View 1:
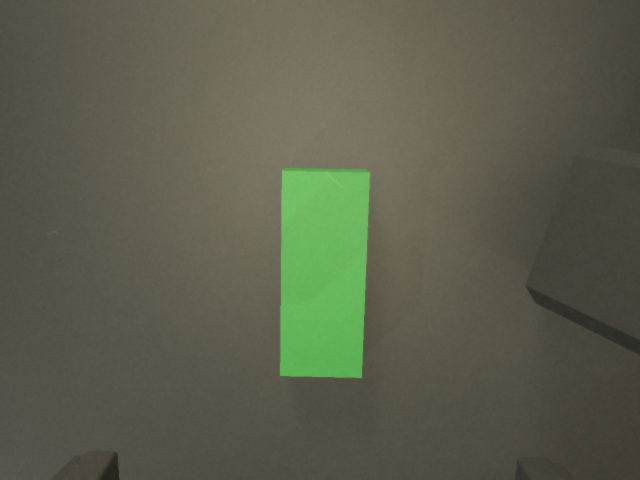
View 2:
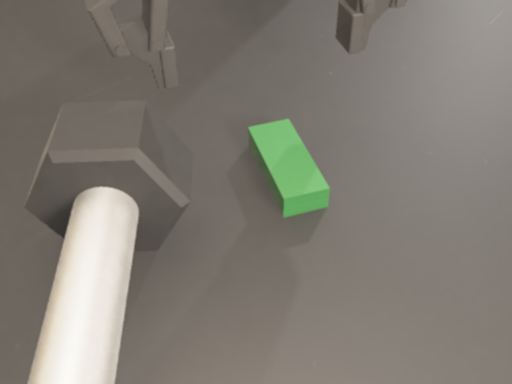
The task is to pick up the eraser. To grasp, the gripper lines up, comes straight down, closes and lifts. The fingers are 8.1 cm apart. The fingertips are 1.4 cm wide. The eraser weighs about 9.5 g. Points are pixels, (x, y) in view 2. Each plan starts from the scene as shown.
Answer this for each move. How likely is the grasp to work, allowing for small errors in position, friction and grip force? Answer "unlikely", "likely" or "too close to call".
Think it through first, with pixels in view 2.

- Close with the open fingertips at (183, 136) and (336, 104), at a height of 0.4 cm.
Way in: clear.
Between the pads: nothing. They close 0.5 cm to the side of it.
Answer: unlikely

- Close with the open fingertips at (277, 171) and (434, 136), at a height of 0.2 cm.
Way in: a finger hits the eraser at (269, 170).
Answer: unlikely
